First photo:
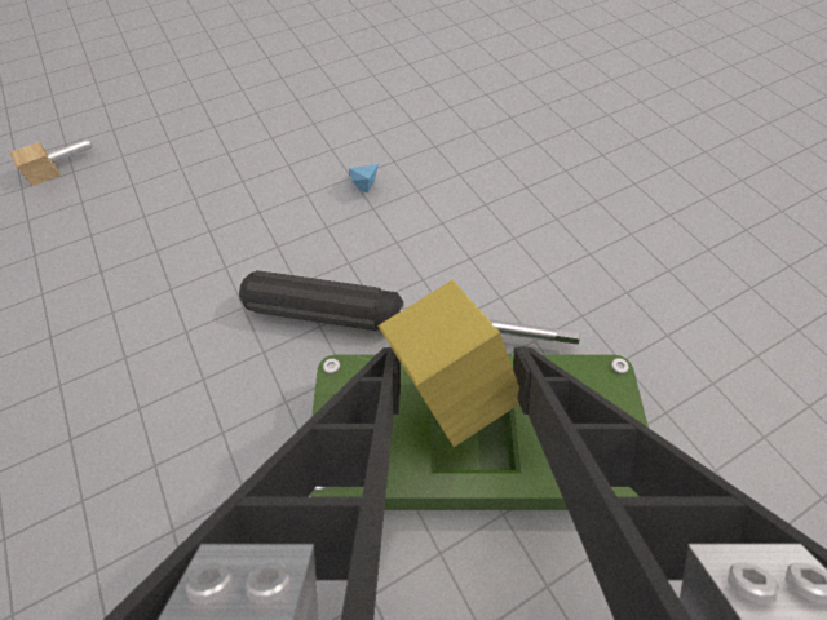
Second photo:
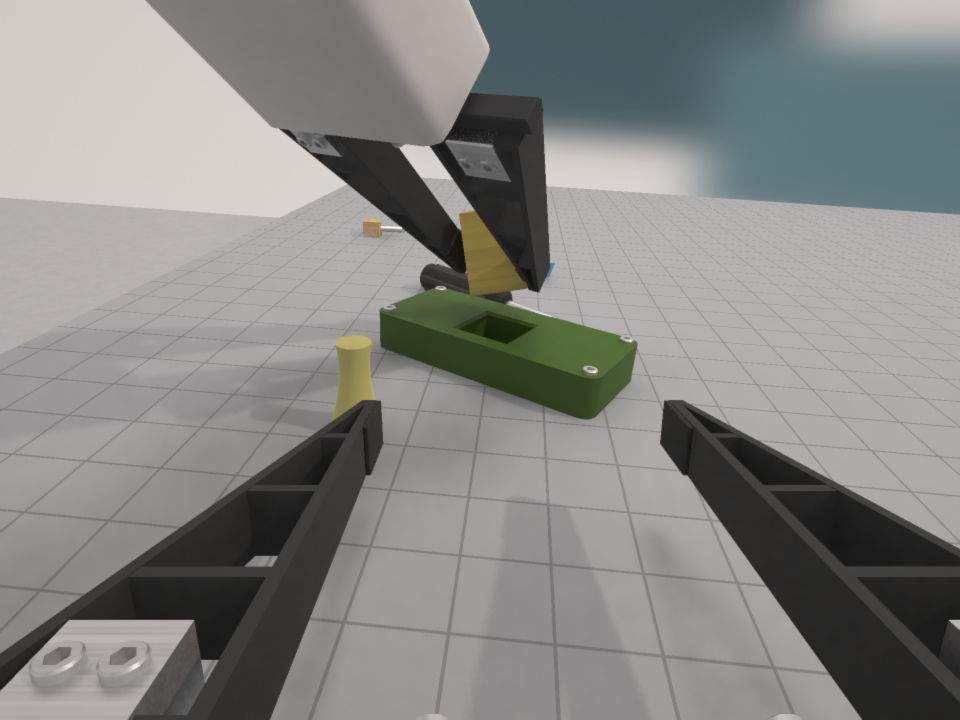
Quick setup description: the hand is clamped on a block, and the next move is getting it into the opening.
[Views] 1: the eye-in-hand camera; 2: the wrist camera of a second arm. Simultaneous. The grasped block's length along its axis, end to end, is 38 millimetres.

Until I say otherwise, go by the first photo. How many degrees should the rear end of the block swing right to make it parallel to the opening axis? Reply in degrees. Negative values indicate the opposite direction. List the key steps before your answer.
Bottom at (468, 395)
30 mm back along its center line: (443, 344)
If it were straight, that would be at (477, 354)
The difference has a component of 35.7 px left
At about 3.45 px/mm, that's 35.7 / 3.45 = 10.3 mm
Its rear end leans asin(10.3 / 30) = 20° that way, so its bottom points right
Answer: 20

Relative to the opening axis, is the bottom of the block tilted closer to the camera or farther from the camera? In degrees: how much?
3 degrees closer

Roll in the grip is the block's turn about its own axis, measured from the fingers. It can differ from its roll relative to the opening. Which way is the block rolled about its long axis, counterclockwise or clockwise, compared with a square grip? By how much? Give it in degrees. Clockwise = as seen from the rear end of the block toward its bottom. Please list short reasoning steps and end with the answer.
Across its bottom, its midline runs from (437, 416) to (500, 375)
Square in the fingers, that would run from (433, 402) to (505, 389)
So it's rolled about 27° counterclockwise
Answer: 27 degrees counterclockwise

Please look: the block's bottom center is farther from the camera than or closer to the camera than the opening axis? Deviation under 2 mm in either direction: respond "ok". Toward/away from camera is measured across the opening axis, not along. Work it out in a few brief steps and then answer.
The first photo: bottom at (468, 395), opening at (473, 430)
The second photo: bottom at (500, 291), opening at (496, 326)
Let g be the gap along the axis, d the offset away from the first photo's camera, and s the offset to the right in the first photo
s ≈ -4.3 mm
In the first photo it looks 10.4 mm out along the axis: 0.35 g + 0.94 d + 0.03 s = 10.4
In the second photo it looks 16.9 mm out along the axis: 0.93 g + 0.26 d - 0.27 s = 16.9
Solving: g = 15.4 mm, d = 5.5 mm
Answer: farther

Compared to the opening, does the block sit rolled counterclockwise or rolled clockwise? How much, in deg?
28 degrees counterclockwise
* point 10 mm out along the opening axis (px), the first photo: (476, 419)
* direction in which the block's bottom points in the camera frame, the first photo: [0.32, 0.62, 0.71]
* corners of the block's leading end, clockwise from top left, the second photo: (472, 296), (478, 294), (527, 287), (526, 288)
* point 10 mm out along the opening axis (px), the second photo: (497, 306)
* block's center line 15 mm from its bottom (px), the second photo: (496, 260)
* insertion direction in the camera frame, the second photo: [-0.06, 0.90, 0.43]
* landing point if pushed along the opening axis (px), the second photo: (498, 321)
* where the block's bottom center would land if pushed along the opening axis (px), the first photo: (465, 413)

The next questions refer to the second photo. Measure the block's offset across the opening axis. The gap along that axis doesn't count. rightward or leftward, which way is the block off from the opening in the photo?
rightward

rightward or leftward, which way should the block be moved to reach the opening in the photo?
leftward

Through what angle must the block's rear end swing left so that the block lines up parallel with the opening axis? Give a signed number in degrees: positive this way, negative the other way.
-12

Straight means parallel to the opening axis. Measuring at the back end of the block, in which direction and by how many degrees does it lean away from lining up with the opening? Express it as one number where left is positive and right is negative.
+12°
